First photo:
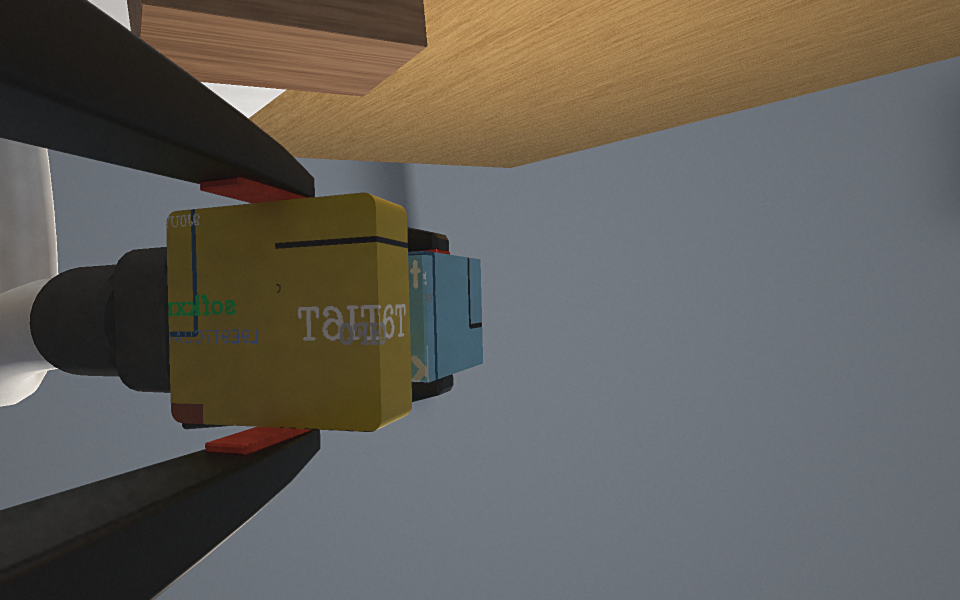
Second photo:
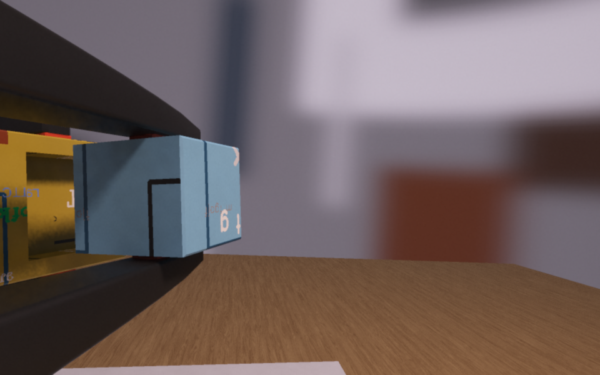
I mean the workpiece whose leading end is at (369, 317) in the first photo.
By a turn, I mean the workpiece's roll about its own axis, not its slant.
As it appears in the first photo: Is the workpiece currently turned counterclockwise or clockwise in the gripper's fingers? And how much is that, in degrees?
0.4 degrees clockwise

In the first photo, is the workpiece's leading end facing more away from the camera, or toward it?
toward
